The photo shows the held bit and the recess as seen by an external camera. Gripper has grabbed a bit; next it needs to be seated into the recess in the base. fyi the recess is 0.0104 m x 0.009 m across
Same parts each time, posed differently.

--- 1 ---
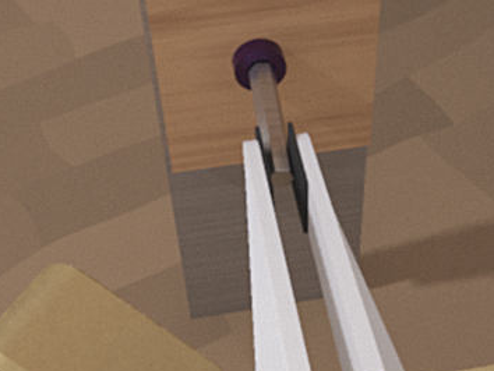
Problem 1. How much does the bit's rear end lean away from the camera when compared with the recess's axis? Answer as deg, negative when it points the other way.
0
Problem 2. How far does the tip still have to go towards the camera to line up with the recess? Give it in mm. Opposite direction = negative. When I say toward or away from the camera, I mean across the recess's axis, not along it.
0
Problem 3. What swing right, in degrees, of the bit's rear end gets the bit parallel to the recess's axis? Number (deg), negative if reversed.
2
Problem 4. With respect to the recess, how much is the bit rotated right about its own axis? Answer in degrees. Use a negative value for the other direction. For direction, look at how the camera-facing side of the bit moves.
8
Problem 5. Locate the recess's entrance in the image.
(260, 71)
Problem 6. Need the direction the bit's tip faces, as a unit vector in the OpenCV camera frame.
[-0.14, -0.66, 0.74]
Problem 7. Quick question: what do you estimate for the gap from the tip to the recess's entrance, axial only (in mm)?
0 mm

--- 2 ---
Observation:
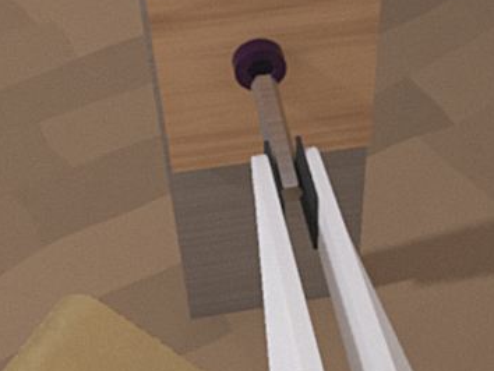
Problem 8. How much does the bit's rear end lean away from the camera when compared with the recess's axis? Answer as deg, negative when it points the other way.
0
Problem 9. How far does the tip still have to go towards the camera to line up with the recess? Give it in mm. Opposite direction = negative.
0
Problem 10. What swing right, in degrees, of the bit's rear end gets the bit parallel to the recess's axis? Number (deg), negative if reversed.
0
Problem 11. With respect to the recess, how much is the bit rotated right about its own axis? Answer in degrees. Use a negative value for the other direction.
0
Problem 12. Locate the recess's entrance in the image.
(260, 71)
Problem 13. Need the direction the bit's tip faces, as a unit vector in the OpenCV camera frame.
[-0.17, -0.66, 0.73]
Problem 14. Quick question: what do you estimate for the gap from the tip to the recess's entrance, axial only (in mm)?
7 mm

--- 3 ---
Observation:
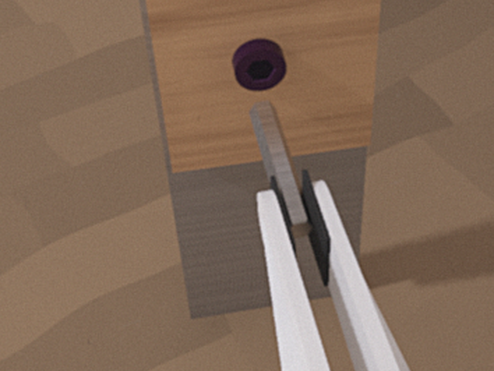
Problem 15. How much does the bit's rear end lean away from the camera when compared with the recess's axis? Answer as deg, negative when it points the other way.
3
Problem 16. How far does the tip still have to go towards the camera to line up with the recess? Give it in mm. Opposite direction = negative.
1
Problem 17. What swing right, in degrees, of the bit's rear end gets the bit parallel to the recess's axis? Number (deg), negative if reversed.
-3
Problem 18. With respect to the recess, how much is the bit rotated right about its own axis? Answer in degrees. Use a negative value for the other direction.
0
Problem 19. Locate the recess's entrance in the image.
(260, 71)
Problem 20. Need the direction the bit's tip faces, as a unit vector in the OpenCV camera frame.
[-0.23, -0.68, 0.70]
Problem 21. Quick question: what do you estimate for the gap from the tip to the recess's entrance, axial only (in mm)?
19 mm

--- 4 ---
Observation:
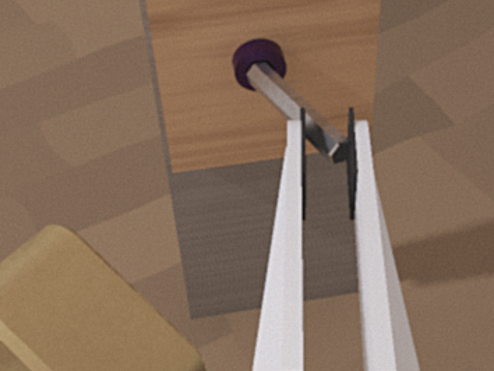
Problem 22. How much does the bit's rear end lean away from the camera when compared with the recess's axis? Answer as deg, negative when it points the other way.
-2
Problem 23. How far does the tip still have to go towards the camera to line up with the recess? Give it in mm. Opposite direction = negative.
-1
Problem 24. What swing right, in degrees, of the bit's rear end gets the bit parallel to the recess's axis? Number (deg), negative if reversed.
-22
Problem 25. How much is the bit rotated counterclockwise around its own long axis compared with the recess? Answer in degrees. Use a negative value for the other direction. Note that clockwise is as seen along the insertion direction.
-16
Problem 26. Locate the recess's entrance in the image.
(260, 71)
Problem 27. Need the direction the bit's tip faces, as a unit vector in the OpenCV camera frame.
[-0.52, -0.51, 0.69]
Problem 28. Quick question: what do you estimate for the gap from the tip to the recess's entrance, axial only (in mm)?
1 mm

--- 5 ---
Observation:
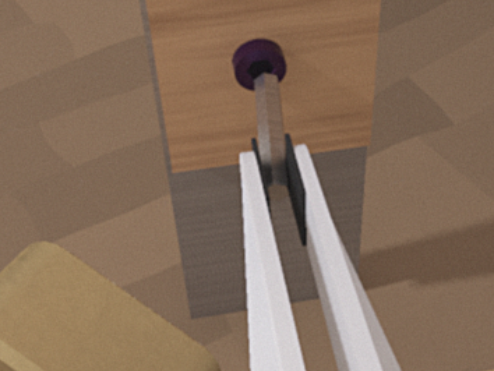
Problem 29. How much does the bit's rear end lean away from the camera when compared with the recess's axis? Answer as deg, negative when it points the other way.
-1
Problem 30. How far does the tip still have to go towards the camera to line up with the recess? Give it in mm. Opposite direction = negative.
1
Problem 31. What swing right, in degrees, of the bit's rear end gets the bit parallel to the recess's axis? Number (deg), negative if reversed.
6
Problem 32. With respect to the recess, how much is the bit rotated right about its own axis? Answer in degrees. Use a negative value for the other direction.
18
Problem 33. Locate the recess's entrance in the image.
(260, 71)
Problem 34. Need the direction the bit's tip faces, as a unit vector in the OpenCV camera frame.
[-0.07, -0.66, 0.74]
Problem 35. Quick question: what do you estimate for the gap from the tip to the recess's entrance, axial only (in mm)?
5 mm

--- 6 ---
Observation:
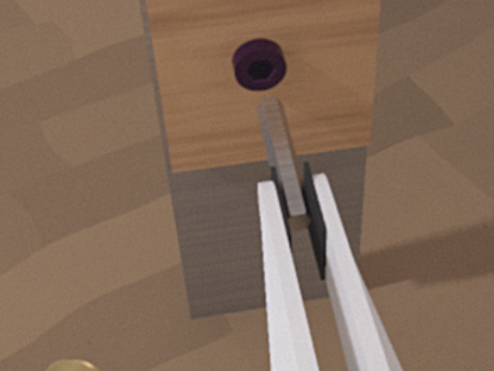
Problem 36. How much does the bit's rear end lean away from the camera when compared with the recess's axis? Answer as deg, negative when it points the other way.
0
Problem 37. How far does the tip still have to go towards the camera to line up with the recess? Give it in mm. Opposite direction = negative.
0
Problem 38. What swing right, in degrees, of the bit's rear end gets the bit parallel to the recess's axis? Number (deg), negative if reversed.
0
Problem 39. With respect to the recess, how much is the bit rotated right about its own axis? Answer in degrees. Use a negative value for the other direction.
0
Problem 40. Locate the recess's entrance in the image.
(260, 71)
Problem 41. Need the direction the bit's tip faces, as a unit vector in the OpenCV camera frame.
[-0.18, -0.66, 0.73]
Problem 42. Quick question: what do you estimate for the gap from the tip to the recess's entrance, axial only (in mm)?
19 mm

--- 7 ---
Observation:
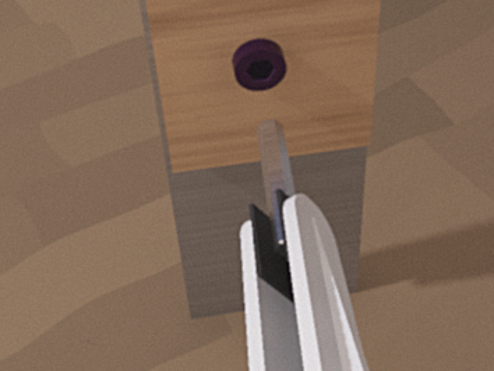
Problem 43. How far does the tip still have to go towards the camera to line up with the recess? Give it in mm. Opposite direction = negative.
7
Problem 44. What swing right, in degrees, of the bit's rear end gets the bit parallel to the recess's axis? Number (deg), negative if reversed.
3
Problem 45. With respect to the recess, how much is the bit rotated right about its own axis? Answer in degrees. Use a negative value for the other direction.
-11
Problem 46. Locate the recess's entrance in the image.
(260, 71)
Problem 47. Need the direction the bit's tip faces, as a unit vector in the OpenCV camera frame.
[-0.12, -0.67, 0.73]
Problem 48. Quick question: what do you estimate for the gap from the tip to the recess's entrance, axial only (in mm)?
22 mm

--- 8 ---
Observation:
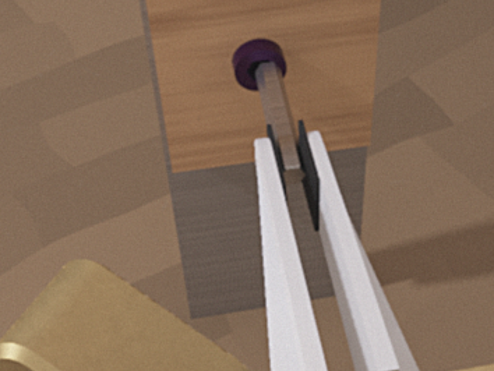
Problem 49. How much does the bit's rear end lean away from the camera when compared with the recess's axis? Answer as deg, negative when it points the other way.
-1
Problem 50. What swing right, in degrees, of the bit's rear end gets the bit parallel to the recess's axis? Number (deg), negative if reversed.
1
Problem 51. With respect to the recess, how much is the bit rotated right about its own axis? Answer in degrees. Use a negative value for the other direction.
0
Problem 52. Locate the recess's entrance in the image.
(260, 71)
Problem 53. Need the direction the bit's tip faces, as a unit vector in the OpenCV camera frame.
[-0.16, -0.65, 0.74]
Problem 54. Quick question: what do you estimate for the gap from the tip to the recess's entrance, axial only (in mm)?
0 mm
